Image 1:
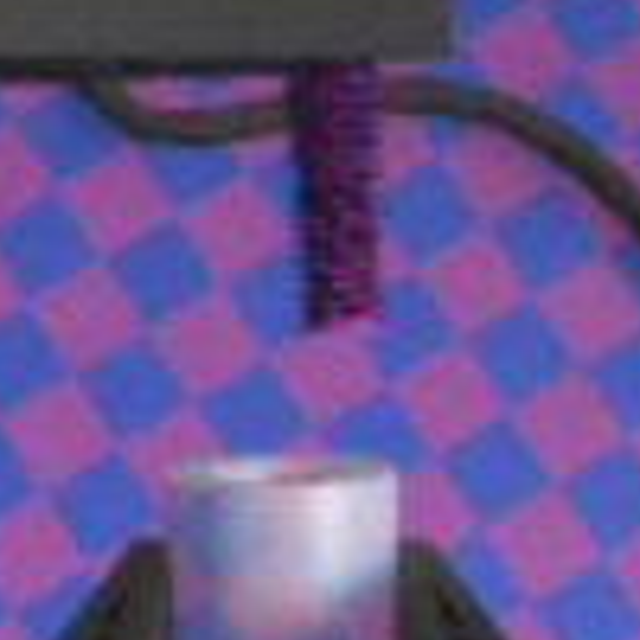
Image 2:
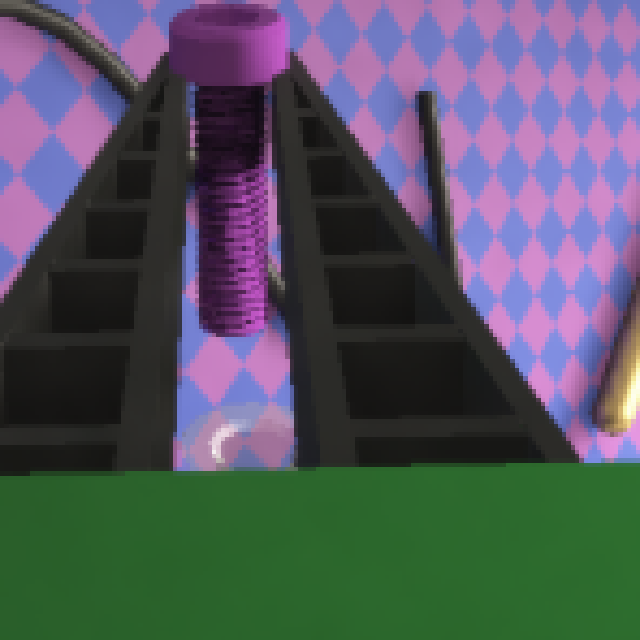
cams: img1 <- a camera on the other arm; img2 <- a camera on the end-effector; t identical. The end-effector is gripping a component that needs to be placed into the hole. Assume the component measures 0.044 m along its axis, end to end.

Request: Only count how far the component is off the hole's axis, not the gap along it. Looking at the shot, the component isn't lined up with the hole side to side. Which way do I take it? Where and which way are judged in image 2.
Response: Right
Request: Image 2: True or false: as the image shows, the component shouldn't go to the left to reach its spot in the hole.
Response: True
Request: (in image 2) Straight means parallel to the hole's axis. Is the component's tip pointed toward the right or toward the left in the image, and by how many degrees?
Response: Toward the right, 3.4°
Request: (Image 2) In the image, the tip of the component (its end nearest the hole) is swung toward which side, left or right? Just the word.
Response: right
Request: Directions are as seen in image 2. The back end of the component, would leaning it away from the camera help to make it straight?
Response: No
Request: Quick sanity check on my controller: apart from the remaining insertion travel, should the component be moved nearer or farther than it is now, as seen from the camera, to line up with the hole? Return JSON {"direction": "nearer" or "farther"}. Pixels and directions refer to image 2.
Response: {"direction": "nearer"}
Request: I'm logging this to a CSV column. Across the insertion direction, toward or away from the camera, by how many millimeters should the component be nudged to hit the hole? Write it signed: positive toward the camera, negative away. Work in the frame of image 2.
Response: 12.9
